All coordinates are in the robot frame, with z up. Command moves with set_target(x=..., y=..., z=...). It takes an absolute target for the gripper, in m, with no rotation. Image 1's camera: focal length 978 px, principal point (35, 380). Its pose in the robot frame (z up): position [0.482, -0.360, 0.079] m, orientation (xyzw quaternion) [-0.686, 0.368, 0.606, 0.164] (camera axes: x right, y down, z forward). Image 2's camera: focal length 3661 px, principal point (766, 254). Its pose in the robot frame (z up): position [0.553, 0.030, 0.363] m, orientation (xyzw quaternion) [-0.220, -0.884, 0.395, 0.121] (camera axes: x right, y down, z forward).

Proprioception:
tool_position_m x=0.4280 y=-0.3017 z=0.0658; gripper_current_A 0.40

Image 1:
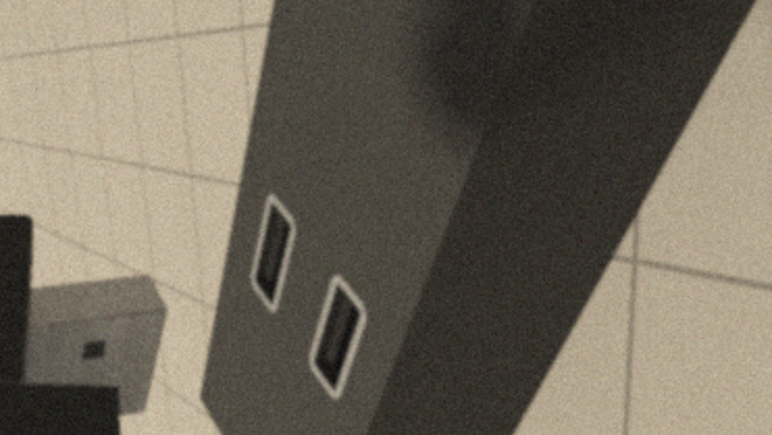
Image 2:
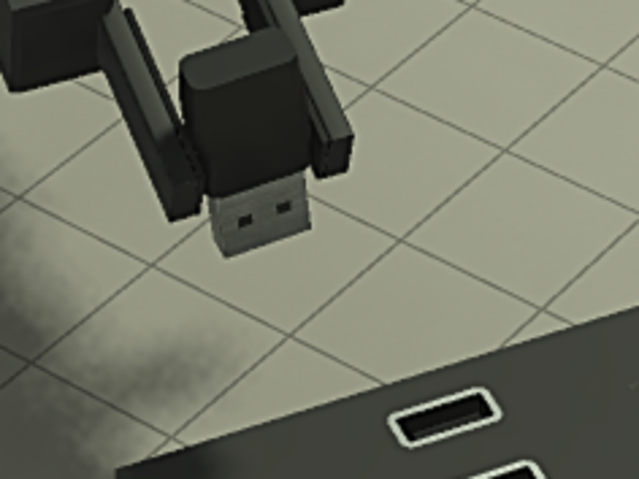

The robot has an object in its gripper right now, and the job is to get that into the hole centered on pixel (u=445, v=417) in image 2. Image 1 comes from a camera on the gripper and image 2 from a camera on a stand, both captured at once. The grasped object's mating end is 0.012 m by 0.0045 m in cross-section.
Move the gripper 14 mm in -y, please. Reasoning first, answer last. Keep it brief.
Now at x=0.4280 y=-0.3017 z=0.0658
Move by x=0.0000 y=-0.0140 z=0.0000
x: 0.4280 + 0.0000 = 0.4280
y: -0.3017 - 0.0140 = -0.3157
z: 0.0658 + 0.0000 = 0.0658
Answer: set_target(x=0.4280, y=-0.3157, z=0.0658)
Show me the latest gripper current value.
0.40 A
